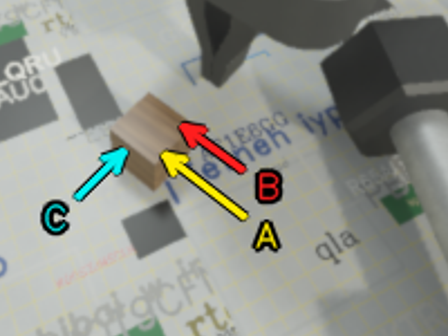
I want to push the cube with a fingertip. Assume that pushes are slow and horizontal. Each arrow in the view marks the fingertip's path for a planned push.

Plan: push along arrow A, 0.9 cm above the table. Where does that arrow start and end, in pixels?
From (243, 216) to (165, 155)

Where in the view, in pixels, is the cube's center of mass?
(151, 141)

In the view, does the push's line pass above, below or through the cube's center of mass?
Through it

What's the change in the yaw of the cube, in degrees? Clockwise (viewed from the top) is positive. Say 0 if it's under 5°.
0
